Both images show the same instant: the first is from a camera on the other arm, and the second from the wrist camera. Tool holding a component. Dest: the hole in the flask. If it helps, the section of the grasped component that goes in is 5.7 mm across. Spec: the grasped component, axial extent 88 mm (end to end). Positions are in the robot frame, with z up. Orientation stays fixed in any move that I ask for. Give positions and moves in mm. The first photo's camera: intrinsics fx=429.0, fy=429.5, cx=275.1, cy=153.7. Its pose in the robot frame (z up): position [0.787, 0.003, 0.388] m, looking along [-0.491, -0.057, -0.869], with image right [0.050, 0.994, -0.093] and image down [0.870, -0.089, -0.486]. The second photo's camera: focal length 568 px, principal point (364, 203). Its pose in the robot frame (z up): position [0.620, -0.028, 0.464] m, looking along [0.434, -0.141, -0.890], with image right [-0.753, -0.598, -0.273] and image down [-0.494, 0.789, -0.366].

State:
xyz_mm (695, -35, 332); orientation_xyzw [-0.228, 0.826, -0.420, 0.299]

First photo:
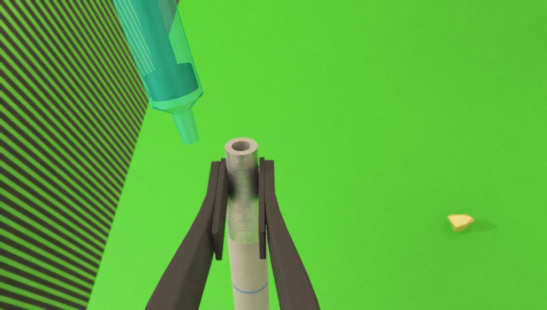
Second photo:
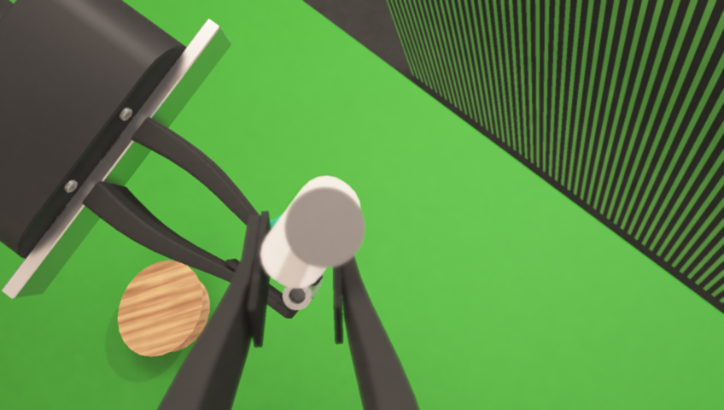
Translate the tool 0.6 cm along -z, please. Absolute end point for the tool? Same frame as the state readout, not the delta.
(695, -35, 326)

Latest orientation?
[-0.228, 0.826, -0.420, 0.299]
